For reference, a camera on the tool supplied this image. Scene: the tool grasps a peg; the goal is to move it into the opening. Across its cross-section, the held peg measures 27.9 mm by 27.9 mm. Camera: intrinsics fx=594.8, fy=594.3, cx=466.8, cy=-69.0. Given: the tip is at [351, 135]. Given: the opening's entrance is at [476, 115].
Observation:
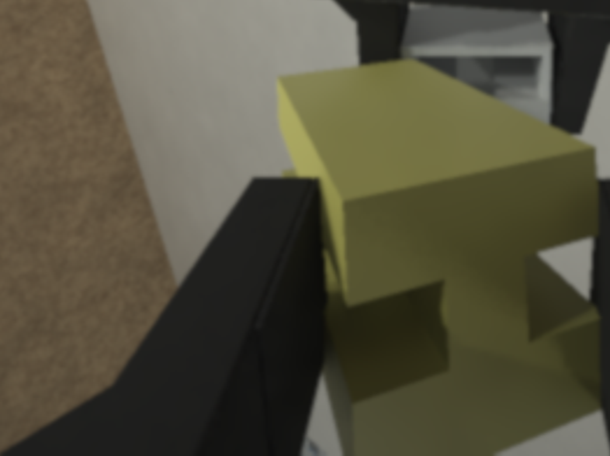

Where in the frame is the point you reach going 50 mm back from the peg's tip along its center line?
[432, 240]

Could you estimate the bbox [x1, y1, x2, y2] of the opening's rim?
[410, 56, 541, 171]

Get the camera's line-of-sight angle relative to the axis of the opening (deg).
31°

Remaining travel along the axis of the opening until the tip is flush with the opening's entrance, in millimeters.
10.2 mm

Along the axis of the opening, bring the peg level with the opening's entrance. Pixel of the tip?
[360, 109]

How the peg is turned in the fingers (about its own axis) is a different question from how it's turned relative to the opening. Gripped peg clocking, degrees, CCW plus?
+4°

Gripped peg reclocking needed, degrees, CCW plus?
-4°

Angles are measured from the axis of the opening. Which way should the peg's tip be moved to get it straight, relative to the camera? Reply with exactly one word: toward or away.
toward

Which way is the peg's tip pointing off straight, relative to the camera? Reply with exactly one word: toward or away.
away

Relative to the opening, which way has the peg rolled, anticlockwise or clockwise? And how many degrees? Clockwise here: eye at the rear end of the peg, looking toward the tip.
0°

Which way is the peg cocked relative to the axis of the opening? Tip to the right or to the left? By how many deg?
left, 20°

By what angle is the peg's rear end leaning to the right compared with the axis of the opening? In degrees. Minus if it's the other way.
20
